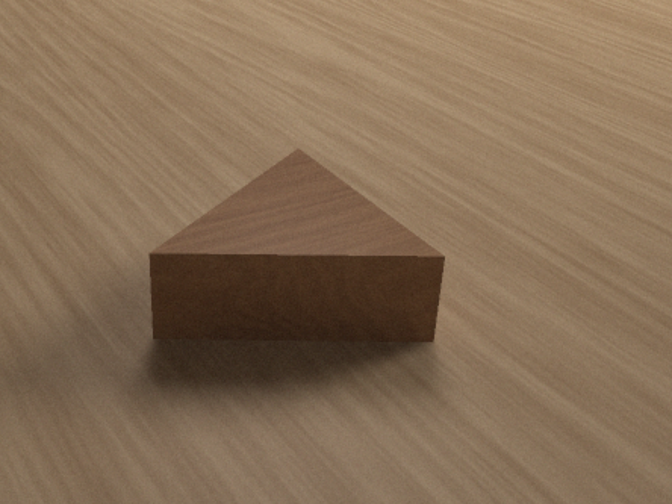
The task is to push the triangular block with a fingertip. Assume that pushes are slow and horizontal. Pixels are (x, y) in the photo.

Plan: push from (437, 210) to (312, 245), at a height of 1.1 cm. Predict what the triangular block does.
It slides along with almost no turn.
